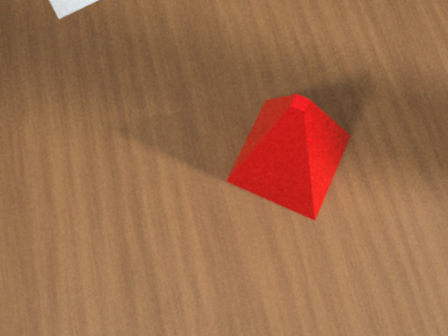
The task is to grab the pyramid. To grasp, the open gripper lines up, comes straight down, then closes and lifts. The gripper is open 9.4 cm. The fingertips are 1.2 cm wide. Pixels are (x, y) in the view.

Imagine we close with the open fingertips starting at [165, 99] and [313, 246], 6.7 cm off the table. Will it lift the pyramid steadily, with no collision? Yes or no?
No
